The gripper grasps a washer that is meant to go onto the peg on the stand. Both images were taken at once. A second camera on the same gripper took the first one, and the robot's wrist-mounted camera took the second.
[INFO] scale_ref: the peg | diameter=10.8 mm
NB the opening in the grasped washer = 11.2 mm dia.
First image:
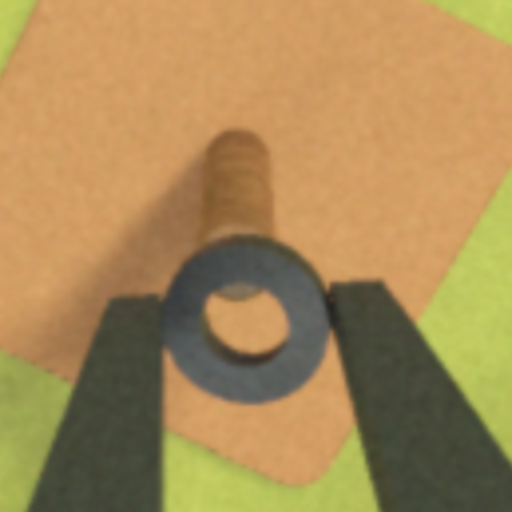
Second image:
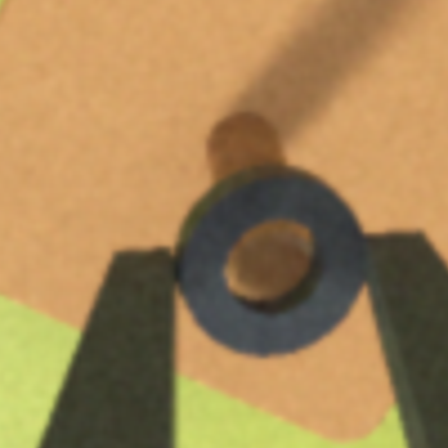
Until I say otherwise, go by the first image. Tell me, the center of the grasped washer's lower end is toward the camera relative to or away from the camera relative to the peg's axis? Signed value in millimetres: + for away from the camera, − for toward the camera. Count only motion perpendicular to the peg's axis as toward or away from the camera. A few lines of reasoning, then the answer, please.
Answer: The first image: leading end at (249, 312), peg at (236, 265)
The second image: leading end at (265, 252), peg at (276, 276)
Let g be the gap along the axis, d the offset away from the first image's camera, and s the offset to the right in the first image
s ≈ 1.7 mm
In the first image it looks 5.9 mm out along the axis: 0.36 g + 0.93 d - 0.01 s = 5.9
In the second image it looks -2.8 mm out along the axis: 0.4 g - 0.89 d - 0.21 s = -2.8
Solving: g = 4.3 mm, d = 4.7 mm
Answer: 4.7

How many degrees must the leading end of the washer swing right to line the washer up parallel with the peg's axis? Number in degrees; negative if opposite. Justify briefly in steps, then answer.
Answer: Leading end at (249, 312)
10 mm back along its center line: (236, 343)
If it were straight, that would be at (250, 344)
The difference has a component of 13.8 px left
At about 8.21 px/mm, that's 13.8 / 8.21 = 1.7 mm
Its rear end leans asin(1.7 / 10) = 10° that way, so its leading end points right
Answer: -10

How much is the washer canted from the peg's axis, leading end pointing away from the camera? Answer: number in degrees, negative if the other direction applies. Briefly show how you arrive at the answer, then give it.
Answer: Leading end at (249, 312)
10 mm back along its center line: (236, 343)
If it were straight, that would be at (250, 344)
The difference has a component of 0.1 px away from the camera
At about 7.59 px/mm, that's 0.1 / 7.59 = 0.0 mm
Its rear end leans asin(0.0 / 10) = 0° that way
Answer: 0

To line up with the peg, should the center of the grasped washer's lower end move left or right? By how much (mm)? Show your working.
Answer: Leading end at (249, 312), peg at (236, 265)
Gap along the axis ≈ 4.3 mm
Pushed straight on, it lands at (249, 299)
Its miss has a component of 13.1 px right
Scale that way ≈ 7.65 px/mm
Offset = 13.1 / 7.65 = 1.7 mm
Answer: 1.7 mm left
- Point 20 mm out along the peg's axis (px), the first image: (235, 326)
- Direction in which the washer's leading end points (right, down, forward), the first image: [0.19, -0.26, 0.95]
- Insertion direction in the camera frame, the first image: [0.02, -0.26, 0.96]
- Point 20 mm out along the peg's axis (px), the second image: (295, 350)
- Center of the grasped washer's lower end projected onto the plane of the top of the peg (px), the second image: (261, 238)
